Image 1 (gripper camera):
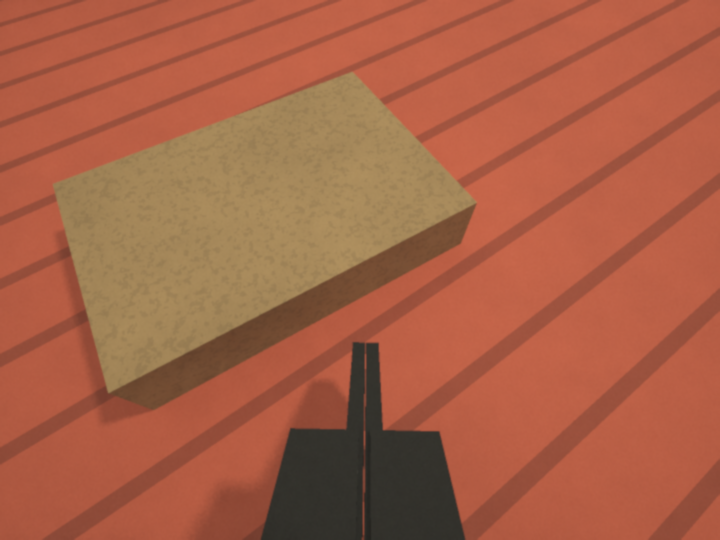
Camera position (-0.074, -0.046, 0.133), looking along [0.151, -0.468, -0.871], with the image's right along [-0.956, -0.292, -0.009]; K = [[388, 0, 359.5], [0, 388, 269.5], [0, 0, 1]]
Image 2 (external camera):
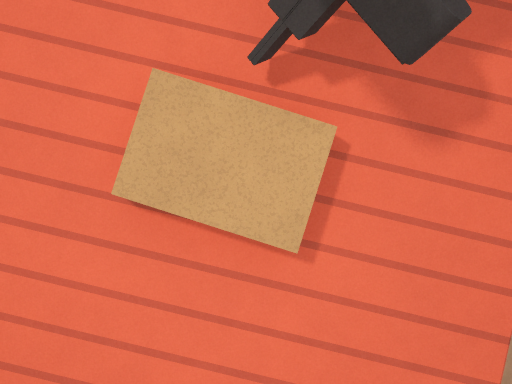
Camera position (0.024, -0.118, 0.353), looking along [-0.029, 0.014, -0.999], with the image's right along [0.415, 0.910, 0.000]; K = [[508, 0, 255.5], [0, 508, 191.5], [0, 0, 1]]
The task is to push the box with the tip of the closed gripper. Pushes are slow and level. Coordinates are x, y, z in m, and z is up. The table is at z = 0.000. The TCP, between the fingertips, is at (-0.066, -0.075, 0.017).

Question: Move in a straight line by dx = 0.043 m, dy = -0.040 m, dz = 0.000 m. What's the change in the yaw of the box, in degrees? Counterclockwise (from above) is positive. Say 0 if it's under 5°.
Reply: 0

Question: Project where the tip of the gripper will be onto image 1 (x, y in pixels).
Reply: (282, 233)

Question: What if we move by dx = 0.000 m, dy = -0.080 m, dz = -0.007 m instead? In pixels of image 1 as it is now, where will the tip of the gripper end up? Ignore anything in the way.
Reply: (421, 190)

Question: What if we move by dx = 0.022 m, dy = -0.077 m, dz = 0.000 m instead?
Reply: (368, 172)

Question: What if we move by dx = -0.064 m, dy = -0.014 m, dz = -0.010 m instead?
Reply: (575, 400)
